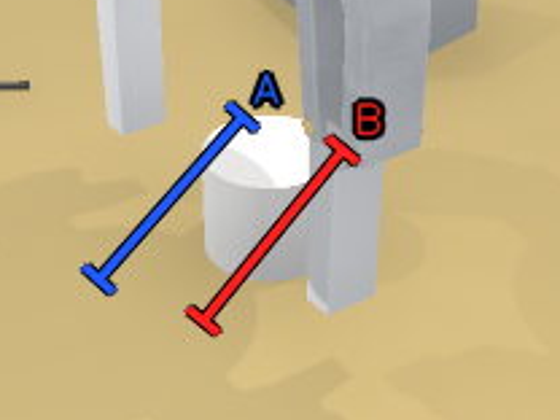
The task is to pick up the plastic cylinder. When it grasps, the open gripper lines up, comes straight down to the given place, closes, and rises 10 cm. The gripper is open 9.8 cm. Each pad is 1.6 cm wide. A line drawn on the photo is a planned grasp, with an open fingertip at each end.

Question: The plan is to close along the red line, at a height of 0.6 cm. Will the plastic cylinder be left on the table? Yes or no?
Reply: No
